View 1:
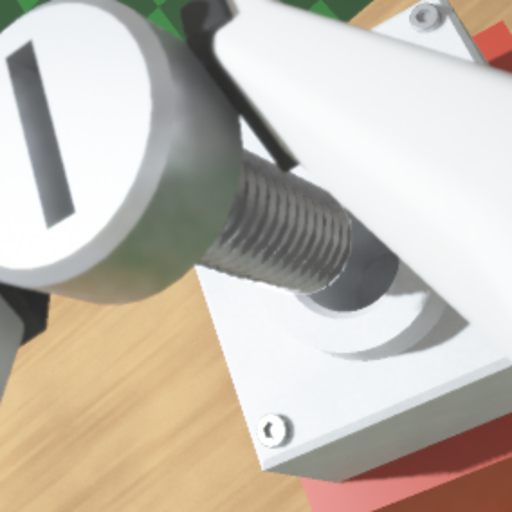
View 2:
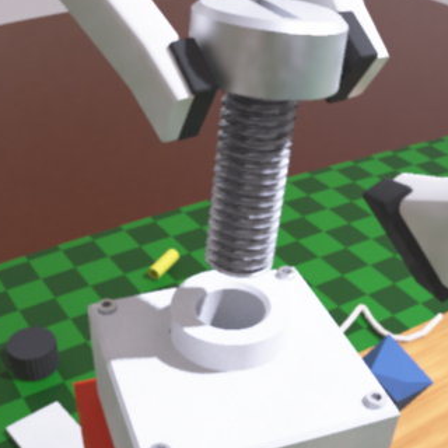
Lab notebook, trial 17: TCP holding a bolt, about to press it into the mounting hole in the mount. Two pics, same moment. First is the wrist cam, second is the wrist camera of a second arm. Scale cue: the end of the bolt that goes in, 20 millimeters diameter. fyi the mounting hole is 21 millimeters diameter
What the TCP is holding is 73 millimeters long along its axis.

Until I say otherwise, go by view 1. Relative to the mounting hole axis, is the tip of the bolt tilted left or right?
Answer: right

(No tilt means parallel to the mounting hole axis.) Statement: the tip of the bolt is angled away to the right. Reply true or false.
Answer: true
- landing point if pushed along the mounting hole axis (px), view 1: (334, 259)
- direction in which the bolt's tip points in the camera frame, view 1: [0.60, 0.31, 0.74]
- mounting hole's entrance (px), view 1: (342, 254)
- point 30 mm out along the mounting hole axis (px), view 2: (234, 217)
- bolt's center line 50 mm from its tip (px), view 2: (260, 93)
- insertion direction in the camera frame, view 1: [0.53, 0.37, 0.76]
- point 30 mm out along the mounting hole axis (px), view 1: (278, 212)

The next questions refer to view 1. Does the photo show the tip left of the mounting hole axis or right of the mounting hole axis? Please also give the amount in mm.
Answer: left, 1.7 mm
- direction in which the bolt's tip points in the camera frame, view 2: [-0.07, 0.79, 0.61]

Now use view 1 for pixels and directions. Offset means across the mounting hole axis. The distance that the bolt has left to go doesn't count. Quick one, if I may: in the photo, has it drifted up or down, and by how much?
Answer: Down, 0.8 mm

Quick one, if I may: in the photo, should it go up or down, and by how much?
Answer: Up, 0.8 mm
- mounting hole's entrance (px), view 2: (230, 304)
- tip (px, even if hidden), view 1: (303, 240)
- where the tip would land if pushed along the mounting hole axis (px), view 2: (236, 302)

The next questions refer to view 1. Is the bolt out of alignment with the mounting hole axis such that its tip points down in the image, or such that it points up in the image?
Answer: up

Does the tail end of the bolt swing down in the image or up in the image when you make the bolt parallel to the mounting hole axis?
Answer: up
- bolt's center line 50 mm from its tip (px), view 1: (143, 174)
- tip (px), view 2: (238, 261)
